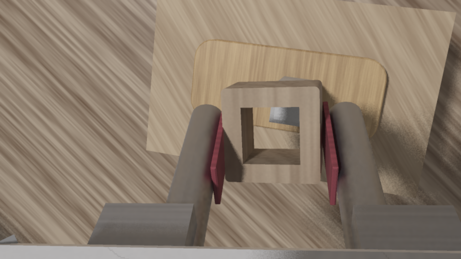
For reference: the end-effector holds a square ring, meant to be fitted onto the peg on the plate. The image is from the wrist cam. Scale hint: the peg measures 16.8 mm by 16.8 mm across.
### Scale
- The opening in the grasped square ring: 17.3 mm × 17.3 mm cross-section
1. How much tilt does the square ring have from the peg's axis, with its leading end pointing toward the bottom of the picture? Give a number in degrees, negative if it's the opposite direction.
0
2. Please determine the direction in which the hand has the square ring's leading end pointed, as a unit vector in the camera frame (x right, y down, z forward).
[0.22, -0.20, 0.95]
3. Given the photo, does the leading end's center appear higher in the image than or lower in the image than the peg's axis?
higher
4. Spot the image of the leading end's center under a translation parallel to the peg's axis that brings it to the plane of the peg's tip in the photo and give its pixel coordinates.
(291, 104)
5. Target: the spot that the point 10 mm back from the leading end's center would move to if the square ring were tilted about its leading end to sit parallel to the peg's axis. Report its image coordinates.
(274, 129)
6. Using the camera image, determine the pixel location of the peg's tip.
(290, 106)
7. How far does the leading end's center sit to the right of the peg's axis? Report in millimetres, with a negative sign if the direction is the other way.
1
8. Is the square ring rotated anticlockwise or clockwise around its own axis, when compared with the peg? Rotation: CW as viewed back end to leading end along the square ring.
anticlockwise
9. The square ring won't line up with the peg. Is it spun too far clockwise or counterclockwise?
It's spun 9° too far counterclockwise.
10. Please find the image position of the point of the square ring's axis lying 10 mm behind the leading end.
(274, 129)
